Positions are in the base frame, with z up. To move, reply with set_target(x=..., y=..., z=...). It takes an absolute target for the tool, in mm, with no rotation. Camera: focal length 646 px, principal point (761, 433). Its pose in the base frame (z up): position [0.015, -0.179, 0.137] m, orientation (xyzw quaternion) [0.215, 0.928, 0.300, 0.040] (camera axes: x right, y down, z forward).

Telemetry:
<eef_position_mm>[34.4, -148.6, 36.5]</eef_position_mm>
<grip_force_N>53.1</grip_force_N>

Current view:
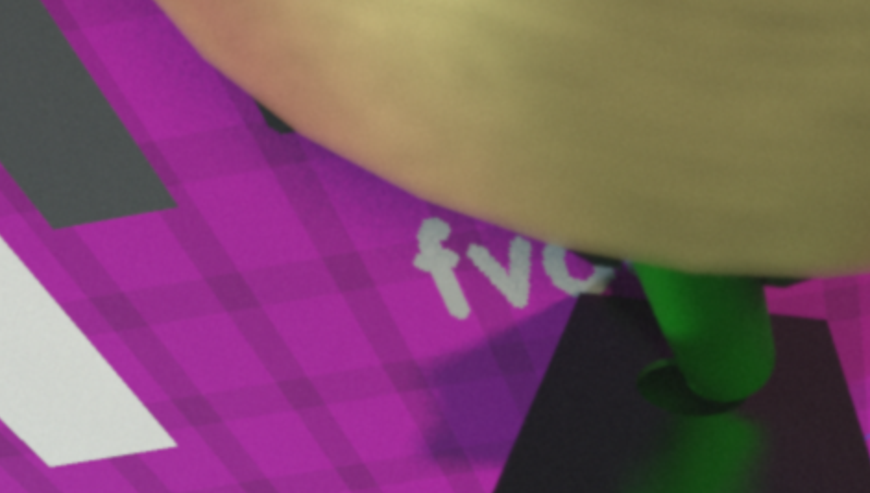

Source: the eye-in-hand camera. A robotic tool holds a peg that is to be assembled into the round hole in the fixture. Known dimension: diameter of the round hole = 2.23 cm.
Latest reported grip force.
53.1 N
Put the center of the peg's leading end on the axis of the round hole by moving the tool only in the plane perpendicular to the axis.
set_target(x=39.5, y=-152.0, z=37.0)
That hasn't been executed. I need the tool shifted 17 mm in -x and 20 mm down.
set_target(x=17.4, y=-148.6, z=16.5)
